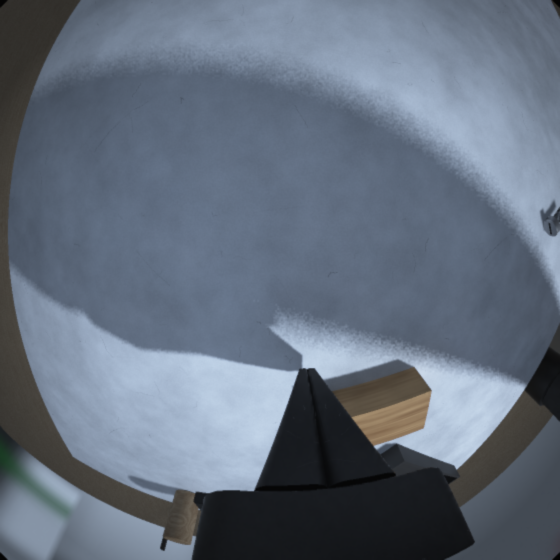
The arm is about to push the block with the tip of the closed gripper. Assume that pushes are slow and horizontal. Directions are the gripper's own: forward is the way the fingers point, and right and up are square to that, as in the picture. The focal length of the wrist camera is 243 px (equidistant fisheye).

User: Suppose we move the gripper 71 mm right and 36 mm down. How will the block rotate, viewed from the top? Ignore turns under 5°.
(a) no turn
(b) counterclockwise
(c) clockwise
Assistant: c

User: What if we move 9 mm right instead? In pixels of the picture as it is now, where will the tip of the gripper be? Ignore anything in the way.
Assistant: (319, 374)
